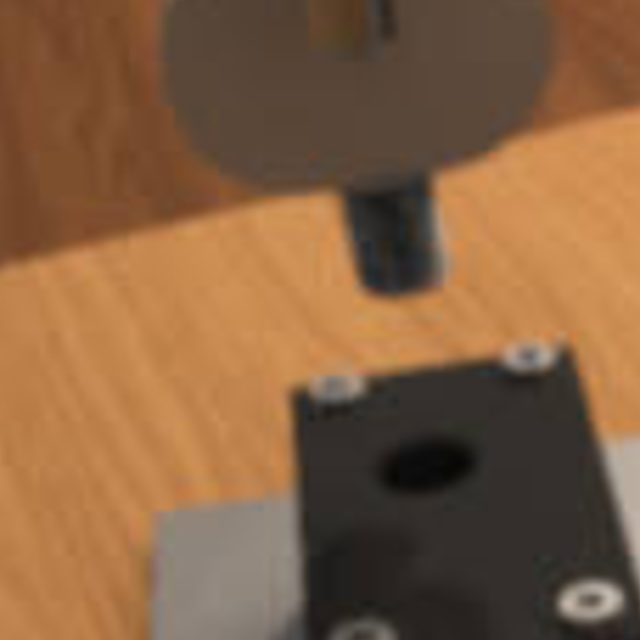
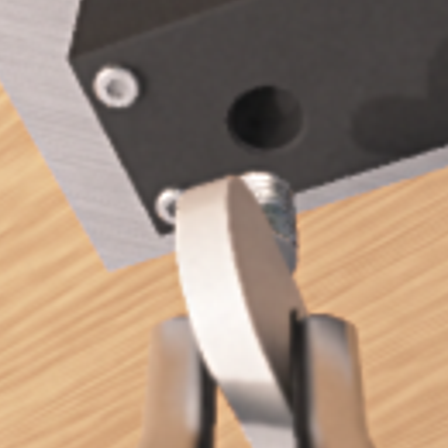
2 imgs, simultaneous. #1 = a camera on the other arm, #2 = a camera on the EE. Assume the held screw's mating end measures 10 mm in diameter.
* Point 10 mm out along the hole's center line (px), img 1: (411, 382)
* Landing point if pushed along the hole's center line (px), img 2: (256, 117)
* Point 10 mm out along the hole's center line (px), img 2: (268, 158)
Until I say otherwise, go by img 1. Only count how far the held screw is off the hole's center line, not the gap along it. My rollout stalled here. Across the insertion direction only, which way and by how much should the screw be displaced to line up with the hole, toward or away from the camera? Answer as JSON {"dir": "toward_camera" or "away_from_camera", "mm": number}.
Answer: {"dir": "toward_camera", "mm": 1.2}
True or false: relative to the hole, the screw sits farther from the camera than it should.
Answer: True
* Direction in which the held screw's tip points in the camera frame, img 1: [0.12, 0.85, 0.51]
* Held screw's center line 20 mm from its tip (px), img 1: (368, 98)
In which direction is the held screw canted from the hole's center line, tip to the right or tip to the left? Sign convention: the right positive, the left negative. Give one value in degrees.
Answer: 2
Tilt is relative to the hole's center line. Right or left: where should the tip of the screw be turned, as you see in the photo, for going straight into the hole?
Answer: left
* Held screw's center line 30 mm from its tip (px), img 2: (261, 358)
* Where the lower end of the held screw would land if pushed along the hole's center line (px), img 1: (433, 457)
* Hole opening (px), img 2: (267, 121)
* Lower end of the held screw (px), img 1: (405, 279)
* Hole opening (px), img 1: (424, 464)
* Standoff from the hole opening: 2.13 cm
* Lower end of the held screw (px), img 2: (258, 200)
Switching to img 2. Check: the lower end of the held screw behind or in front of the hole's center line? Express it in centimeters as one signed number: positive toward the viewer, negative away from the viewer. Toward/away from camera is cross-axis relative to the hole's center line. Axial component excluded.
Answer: 0.06
